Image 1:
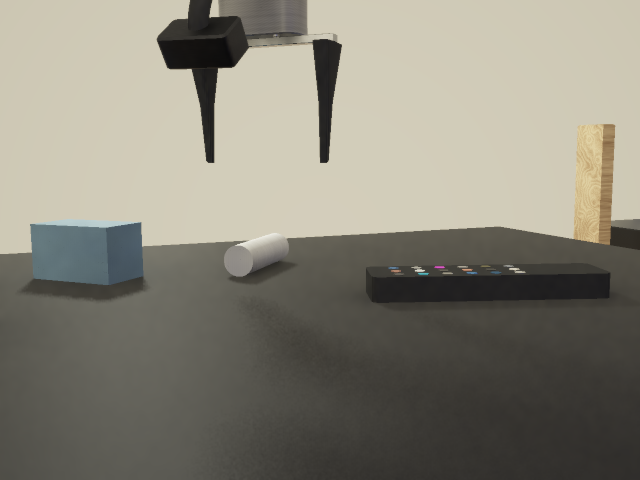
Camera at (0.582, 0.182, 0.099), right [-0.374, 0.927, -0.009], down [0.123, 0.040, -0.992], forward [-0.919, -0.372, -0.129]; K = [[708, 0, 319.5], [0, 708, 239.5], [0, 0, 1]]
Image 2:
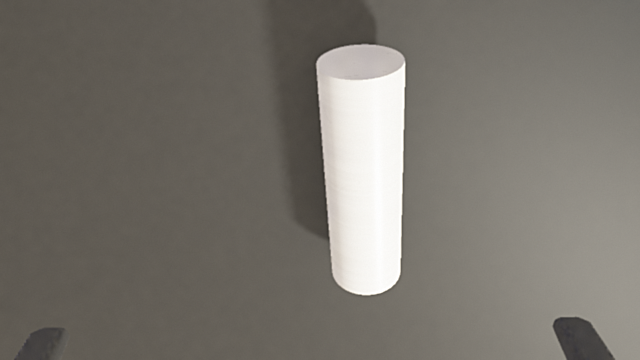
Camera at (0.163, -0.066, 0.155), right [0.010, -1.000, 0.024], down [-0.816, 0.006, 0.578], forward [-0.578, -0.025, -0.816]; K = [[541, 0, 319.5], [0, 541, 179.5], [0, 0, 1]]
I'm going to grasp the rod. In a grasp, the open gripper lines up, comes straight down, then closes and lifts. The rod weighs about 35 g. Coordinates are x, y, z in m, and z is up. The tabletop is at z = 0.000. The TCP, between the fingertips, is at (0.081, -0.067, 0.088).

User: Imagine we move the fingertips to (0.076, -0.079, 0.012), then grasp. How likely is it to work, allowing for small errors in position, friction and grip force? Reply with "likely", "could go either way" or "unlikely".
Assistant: likely

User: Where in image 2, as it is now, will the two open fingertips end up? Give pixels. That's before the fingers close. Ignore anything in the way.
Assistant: (199, 144) and (496, 140)

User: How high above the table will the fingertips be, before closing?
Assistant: 0.012 m

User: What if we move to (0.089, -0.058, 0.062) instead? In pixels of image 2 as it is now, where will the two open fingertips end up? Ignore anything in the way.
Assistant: (60, 213) and (479, 206)

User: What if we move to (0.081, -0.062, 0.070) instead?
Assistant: (75, 266) and (501, 258)

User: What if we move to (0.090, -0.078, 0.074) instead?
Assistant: (135, 248) and (592, 240)

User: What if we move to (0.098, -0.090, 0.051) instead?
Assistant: (211, 152) and (614, 146)

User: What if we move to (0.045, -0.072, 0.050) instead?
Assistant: (166, 308) and (489, 302)

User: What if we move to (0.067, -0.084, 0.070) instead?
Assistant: (185, 308) and (581, 300)
